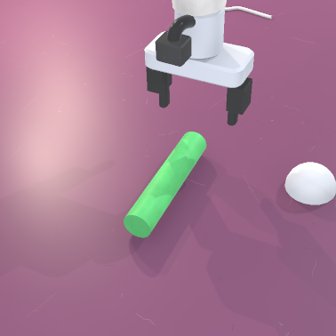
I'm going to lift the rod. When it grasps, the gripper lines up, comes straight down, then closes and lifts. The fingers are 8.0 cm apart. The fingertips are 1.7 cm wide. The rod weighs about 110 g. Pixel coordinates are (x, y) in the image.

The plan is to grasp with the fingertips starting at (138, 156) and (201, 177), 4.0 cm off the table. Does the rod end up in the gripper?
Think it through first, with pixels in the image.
Way in: clear.
Between the pads: nothing. They close 0.8 cm short of it.
Answer: No
